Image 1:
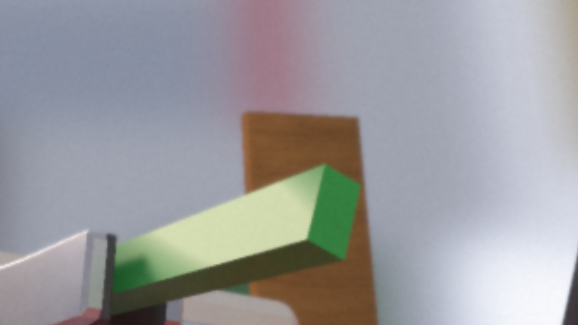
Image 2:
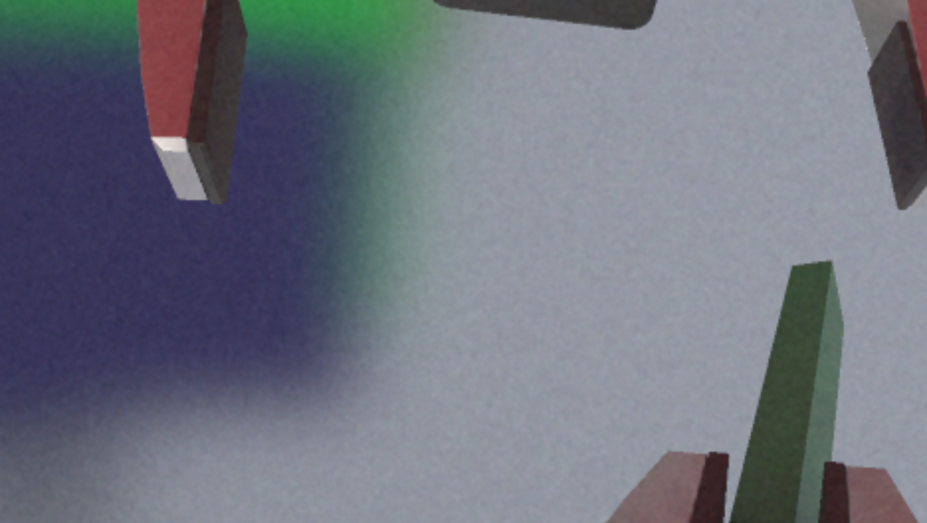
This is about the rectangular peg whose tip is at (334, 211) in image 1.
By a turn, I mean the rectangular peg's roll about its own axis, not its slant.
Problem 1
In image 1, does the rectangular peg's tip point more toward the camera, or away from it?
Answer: Toward

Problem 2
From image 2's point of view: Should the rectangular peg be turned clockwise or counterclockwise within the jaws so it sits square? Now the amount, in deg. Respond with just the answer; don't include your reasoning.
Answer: Clockwise, 15°
